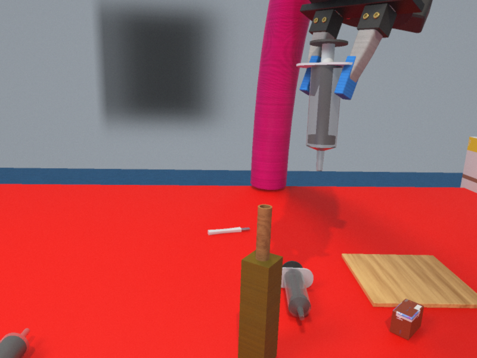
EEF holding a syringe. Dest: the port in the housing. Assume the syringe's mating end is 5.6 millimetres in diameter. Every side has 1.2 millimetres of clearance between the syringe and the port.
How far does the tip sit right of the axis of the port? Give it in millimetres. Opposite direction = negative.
38.3

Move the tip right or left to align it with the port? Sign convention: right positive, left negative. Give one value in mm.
-38.3

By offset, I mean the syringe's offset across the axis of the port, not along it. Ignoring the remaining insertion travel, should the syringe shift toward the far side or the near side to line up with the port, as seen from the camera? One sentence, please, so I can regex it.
It should shift toward the near side.

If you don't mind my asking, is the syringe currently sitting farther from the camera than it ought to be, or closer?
farther

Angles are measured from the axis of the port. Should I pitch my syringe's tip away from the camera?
Yes.

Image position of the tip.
[319, 170]

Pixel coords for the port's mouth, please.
[265, 206]

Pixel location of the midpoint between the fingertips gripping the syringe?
[323, 94]

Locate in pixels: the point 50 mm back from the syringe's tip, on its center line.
[324, 102]

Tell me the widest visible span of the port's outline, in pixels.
11 px

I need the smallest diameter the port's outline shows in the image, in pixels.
3 px

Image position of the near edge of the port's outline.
[264, 208]

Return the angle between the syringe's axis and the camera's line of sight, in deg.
81 degrees

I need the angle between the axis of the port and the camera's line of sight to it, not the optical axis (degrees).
72 degrees

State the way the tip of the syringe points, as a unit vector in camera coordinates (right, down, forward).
[-0.04, 0.98, 0.19]

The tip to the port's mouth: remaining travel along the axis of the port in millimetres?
28.0 mm

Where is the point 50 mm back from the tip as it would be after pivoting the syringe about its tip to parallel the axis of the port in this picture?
[324, 102]

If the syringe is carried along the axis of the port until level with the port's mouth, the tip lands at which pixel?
[316, 206]
